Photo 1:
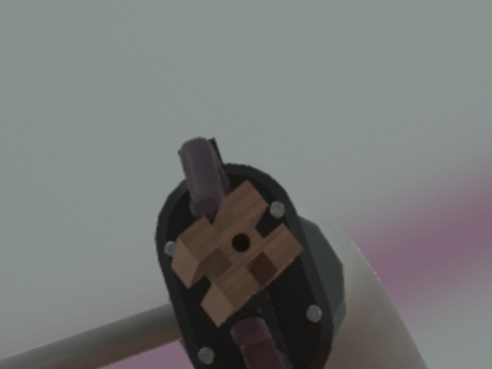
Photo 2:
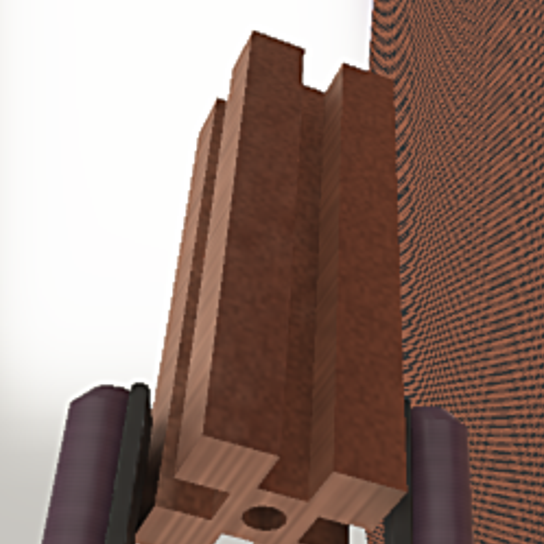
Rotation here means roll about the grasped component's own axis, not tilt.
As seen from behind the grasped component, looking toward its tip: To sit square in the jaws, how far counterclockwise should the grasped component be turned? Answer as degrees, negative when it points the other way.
20
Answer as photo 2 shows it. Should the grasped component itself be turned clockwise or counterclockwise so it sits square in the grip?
Counterclockwise
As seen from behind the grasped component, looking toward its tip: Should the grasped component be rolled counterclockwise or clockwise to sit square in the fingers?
Counterclockwise
